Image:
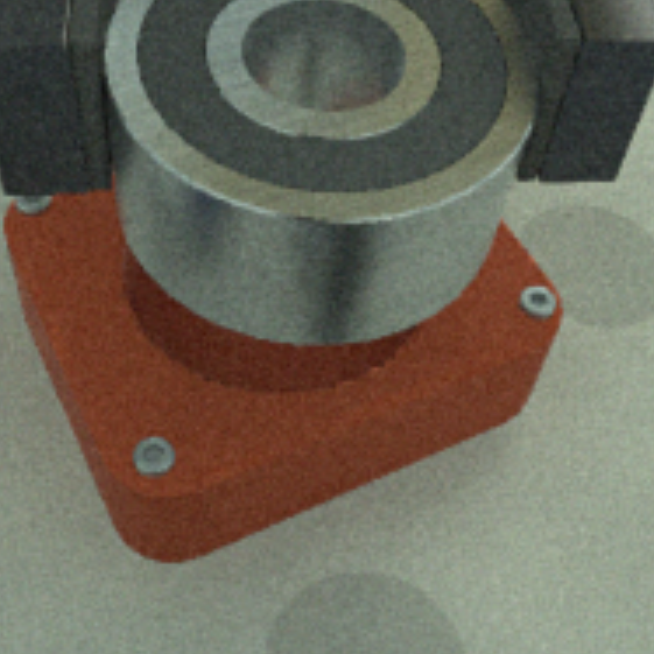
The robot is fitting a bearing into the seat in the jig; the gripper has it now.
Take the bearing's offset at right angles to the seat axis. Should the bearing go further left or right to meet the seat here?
left
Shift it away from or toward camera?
Away
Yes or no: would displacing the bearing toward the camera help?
No
